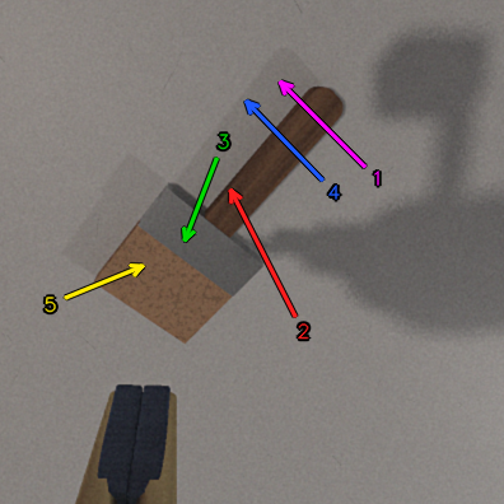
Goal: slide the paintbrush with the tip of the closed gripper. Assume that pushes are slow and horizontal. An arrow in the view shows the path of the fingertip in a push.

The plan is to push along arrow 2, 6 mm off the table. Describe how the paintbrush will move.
It slides, and turns counterclockwise by about 35° (seen from above).
